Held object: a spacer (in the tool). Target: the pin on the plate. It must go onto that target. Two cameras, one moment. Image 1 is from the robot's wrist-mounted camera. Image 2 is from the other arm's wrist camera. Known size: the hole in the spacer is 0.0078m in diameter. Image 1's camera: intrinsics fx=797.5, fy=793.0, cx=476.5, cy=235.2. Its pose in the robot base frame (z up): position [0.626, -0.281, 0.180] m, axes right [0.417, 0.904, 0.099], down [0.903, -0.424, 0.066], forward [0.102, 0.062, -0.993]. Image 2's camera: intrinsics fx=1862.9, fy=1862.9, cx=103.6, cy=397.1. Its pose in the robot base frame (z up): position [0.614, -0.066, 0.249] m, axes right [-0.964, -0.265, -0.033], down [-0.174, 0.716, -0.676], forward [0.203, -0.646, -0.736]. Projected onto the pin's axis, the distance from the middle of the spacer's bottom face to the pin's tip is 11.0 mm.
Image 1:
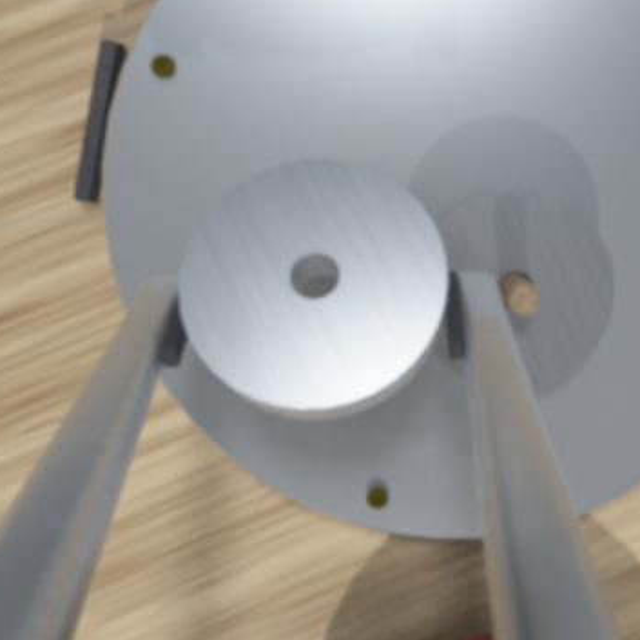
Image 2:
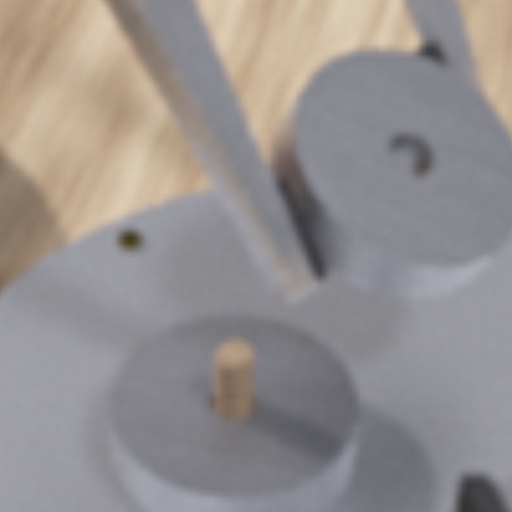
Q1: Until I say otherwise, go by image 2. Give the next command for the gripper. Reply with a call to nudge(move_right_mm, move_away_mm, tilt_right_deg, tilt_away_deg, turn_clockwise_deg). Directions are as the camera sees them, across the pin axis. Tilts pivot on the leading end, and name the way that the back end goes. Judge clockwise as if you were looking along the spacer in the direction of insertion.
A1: nudge(-21.9, -28.7, -22, 14, 0)

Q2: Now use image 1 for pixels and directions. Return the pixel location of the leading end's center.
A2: (322,296)

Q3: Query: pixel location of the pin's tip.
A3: (524,299)

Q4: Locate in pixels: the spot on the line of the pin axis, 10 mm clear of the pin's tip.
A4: (533,307)

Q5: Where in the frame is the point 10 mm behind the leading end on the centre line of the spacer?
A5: (315,277)

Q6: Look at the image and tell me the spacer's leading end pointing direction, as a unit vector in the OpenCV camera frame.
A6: [-0.07, 0.38, 0.92]

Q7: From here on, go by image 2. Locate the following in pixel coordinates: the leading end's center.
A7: (382,188)

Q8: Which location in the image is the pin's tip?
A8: (235,352)

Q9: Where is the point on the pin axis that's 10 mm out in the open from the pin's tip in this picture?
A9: (236,307)

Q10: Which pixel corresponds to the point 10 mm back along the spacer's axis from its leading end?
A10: (410,156)

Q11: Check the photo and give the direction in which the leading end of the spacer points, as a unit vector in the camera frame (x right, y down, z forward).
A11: [-0.32, 0.42, 0.85]

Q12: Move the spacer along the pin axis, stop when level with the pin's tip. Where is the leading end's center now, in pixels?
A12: (377,238)

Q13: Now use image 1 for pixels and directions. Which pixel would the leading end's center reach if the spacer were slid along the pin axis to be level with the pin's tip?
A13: (328,287)

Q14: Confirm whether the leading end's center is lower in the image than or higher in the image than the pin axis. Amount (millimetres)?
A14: 2.6 mm higher

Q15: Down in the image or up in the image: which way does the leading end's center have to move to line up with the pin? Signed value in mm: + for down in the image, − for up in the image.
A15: 2.6
